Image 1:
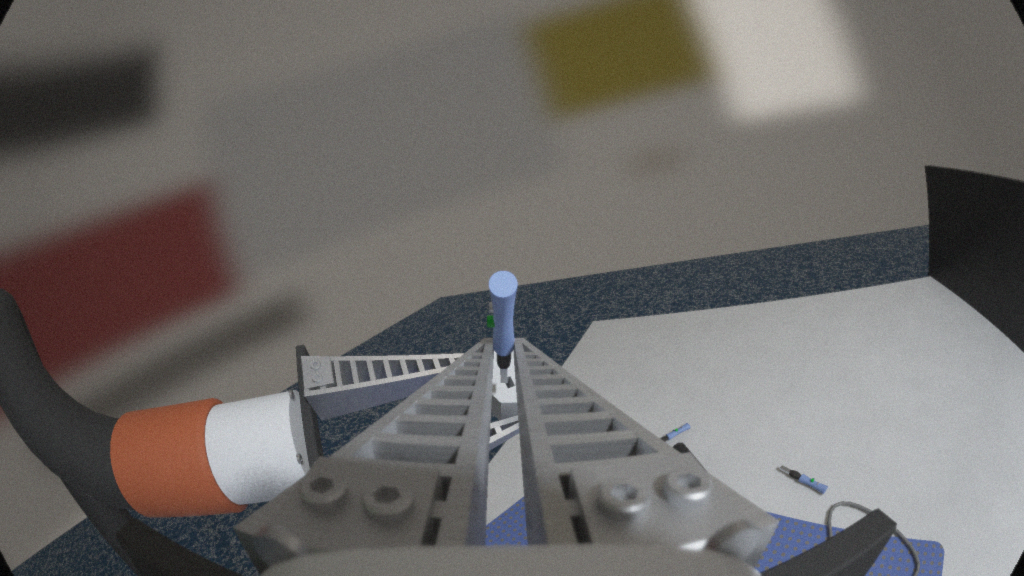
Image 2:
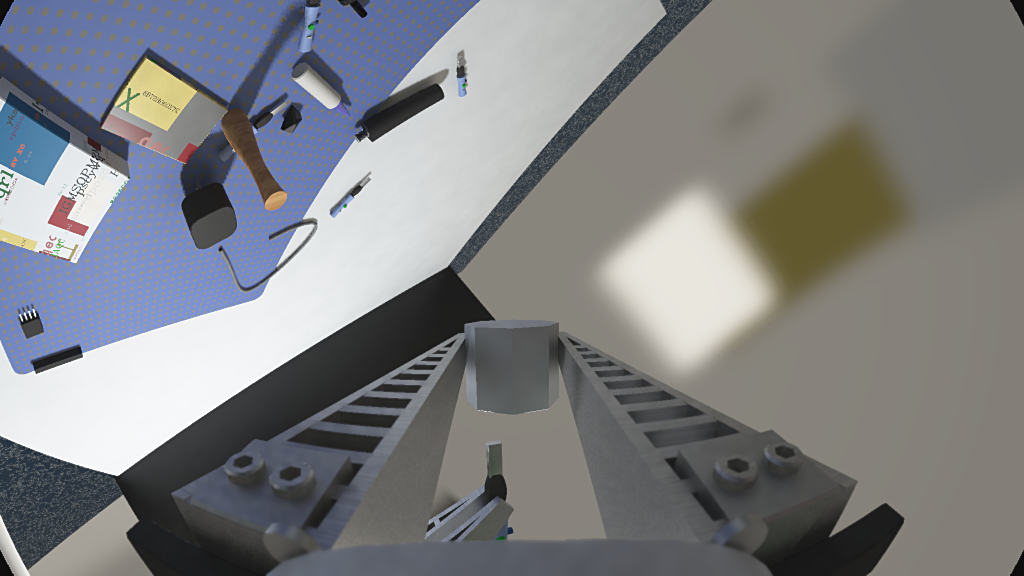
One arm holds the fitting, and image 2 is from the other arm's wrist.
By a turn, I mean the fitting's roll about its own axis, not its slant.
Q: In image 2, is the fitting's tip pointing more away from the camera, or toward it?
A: Toward
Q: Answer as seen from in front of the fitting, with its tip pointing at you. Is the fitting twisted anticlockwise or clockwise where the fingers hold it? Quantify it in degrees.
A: 0°
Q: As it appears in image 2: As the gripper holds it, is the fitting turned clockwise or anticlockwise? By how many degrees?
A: 0°
